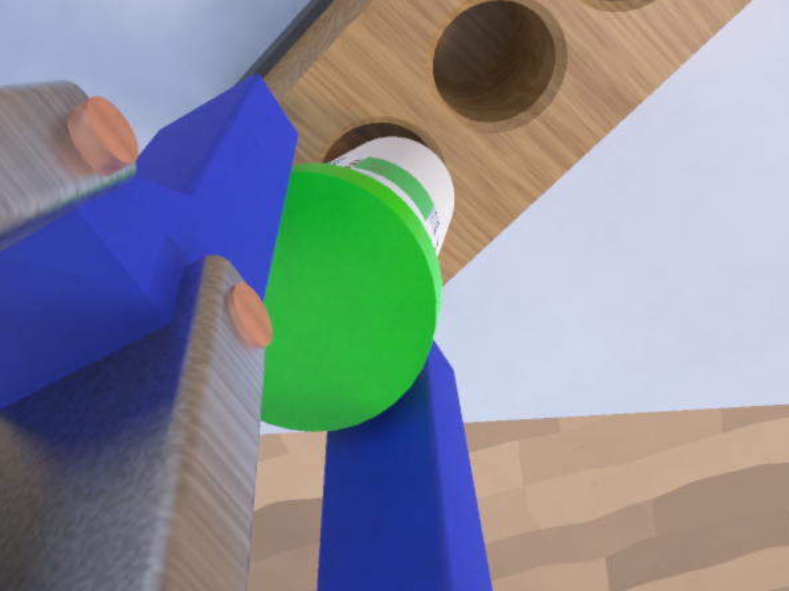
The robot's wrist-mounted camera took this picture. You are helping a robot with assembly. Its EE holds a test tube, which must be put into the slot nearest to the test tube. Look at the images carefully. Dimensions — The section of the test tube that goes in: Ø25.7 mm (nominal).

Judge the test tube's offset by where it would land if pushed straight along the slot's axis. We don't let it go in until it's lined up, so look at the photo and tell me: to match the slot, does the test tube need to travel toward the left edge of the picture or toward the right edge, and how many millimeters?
Toward the left edge, 2 mm
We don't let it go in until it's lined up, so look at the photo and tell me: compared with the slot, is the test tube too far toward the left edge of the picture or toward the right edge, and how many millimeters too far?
Toward the right edge, 2 mm
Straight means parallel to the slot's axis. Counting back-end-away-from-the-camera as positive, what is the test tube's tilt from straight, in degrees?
-17.7 degrees
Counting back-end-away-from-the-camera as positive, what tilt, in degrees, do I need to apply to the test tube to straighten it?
17.7 degrees
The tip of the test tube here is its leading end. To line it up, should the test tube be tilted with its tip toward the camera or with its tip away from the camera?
Tilt it 17.7° with its tip toward the camera.
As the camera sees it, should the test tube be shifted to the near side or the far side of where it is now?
the far side
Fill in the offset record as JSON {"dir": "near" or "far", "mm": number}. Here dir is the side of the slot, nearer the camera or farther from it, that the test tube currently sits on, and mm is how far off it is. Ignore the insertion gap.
{"dir": "near", "mm": 1}
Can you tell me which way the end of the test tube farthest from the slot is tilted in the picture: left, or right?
Left
